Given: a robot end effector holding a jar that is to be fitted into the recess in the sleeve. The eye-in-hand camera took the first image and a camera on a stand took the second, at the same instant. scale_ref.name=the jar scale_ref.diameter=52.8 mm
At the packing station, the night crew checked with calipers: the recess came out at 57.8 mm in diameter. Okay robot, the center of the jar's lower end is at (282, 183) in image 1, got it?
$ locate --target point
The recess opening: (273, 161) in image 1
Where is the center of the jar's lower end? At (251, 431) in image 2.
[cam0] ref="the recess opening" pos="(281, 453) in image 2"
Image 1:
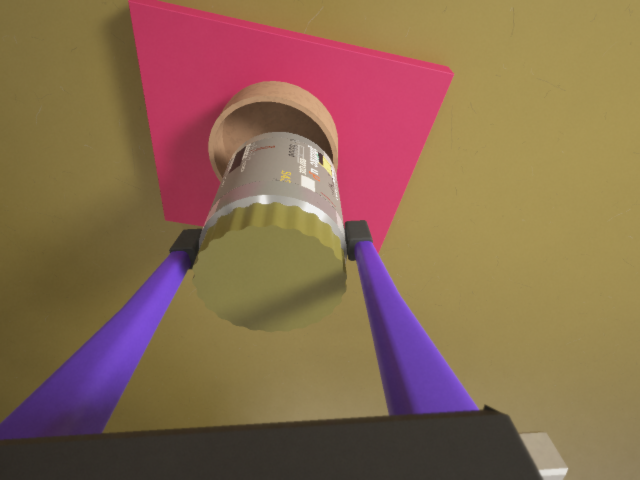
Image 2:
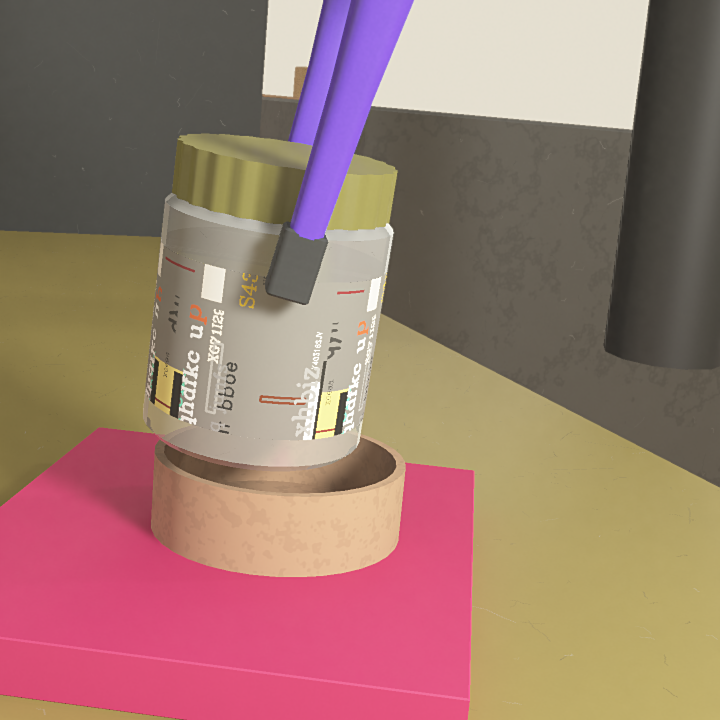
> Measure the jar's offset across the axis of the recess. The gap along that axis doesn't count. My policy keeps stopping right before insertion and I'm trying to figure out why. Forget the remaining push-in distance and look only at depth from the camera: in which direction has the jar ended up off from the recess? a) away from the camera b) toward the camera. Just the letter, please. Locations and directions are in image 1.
a
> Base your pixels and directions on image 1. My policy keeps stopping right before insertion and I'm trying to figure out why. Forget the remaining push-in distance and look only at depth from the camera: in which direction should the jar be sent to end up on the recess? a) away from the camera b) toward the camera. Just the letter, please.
b
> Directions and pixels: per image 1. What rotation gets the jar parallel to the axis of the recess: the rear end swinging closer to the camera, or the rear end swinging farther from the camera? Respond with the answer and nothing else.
Farther
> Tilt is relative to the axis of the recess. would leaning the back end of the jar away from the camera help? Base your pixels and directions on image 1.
yes
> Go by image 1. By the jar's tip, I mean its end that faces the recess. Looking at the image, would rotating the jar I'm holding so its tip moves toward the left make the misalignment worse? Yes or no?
Yes
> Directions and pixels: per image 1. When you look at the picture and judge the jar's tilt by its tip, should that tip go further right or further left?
The tip should go further right.
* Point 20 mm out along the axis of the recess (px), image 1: (267, 184)
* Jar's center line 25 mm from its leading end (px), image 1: (279, 212)
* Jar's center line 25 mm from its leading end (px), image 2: (264, 333)
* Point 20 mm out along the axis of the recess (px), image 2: (287, 376)
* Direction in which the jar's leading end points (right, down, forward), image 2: [-0.15, 0.95, 0.28]
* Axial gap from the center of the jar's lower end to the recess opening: 6.7 mm
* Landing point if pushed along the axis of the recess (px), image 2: (249, 457)
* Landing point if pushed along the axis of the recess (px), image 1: (284, 175)
